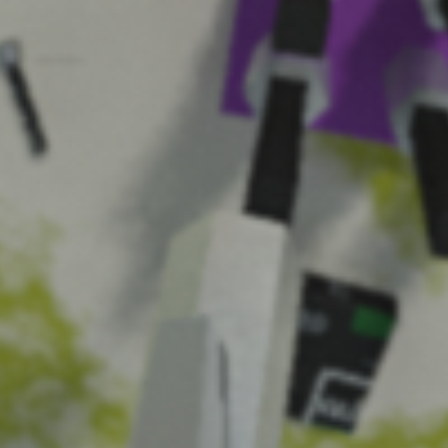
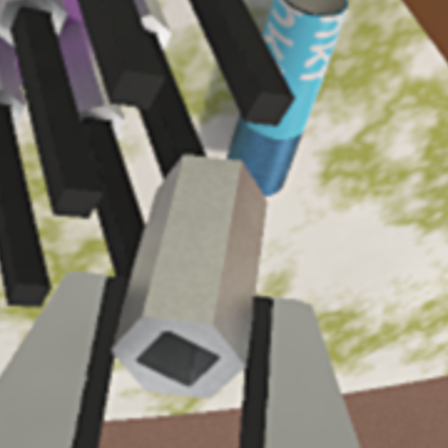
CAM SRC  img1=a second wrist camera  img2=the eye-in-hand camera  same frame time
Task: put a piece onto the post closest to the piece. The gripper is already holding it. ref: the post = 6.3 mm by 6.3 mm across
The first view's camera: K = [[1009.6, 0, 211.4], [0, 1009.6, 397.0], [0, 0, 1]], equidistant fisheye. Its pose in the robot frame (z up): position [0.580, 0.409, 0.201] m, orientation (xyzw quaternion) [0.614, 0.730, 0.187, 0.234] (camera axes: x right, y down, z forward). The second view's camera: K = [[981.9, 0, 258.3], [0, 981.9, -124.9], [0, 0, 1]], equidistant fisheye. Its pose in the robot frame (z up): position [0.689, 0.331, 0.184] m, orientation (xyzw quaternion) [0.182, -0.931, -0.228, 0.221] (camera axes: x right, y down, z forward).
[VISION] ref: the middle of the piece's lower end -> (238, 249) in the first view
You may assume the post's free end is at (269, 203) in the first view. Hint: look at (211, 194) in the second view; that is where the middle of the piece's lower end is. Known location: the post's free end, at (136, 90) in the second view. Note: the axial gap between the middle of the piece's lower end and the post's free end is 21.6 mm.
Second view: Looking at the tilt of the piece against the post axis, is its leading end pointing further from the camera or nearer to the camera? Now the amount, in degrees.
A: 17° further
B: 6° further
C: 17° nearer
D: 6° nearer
A

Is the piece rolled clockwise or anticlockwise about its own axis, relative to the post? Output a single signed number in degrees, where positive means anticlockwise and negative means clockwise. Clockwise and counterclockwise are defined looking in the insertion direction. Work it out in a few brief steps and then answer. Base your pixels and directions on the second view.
Across its leading end, its midline runs from (170, 171) to (252, 217)
Matched to the post, that would run from (167, 175) to (255, 213)
So it's rolled about 7° clockwise
Final answer: -7

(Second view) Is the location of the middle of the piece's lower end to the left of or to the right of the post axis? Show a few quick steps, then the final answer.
Leading end at (211, 194), post at (136, 90)
Gap along the axis ≈ 21.6 mm
Pushed straight on, it lands at (166, 81)
Its miss has a component of 30.8 px to the right
Scale that way ≈ 7.13 px/mm
Offset = 30.8 / 7.13 = 4.3 mm
Final answer: Right

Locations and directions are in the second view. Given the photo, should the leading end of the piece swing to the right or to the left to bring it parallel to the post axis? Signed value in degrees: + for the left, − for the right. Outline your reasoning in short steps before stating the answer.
Leading end at (211, 194)
20 mm back along its center line: (188, 307)
If it were straight, that would be at (265, 322)
The difference has a component of 65.4 px to the left
At about 9.07 px/mm, that's 65.4 / 9.07 = 7.2 mm
Its tail end leans asin(7.2 / 20) = 21° that way, so its leading end points to the right
Final answer: 21

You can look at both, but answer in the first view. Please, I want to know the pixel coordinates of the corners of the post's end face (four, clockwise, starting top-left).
(248, 175), (299, 184), (290, 230), (240, 221)

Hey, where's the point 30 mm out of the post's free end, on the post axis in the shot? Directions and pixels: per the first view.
(250, 323)

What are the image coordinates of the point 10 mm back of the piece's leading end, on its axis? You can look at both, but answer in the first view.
(224, 330)

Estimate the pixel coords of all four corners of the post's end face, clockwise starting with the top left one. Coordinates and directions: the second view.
(124, 70), (165, 77), (148, 109), (107, 103)

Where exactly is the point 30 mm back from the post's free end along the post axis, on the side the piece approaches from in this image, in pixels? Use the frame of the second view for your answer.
(198, 257)

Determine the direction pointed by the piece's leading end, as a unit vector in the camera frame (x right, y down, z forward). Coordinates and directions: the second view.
[0.09, -0.35, 0.93]

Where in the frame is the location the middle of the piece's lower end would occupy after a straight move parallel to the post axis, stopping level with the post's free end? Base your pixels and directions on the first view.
(254, 173)

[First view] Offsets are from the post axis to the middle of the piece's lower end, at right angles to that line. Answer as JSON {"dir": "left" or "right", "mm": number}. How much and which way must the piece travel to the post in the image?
{"dir": "right", "mm": 2.5}

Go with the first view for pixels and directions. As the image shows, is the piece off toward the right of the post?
No
